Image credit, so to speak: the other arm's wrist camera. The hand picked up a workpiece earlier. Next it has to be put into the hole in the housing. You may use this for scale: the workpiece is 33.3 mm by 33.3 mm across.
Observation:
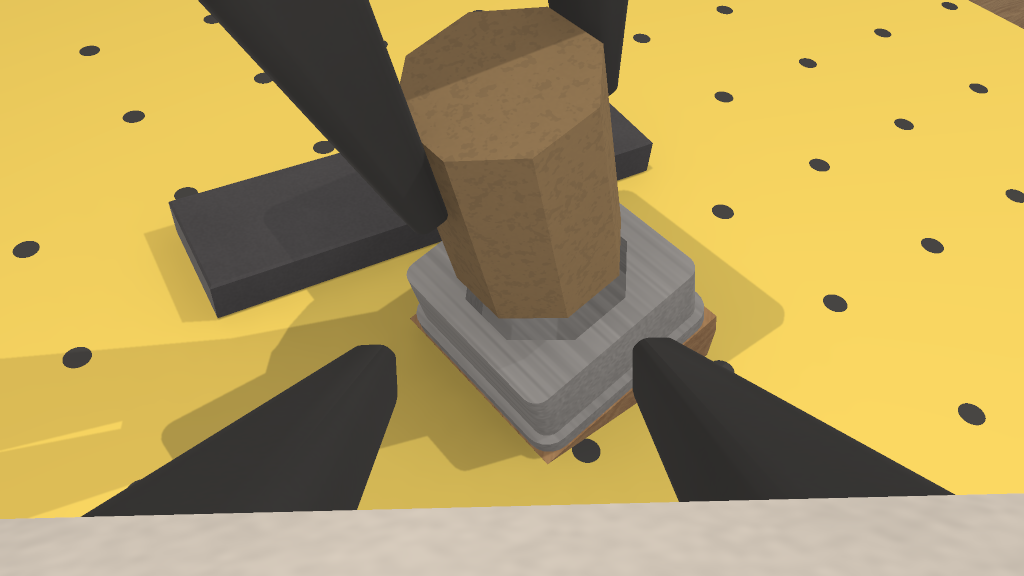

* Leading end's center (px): [539, 248]
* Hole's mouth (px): [546, 270]
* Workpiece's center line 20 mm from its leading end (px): [524, 188]
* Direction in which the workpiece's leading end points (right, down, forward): [0.16, 0.53, 0.83]
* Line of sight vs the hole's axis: 34°
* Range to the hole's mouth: 19.0 cm
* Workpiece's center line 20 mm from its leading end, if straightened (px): [523, 187]
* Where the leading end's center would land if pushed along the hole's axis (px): [544, 271]

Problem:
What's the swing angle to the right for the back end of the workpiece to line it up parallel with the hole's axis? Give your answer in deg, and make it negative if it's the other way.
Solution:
0
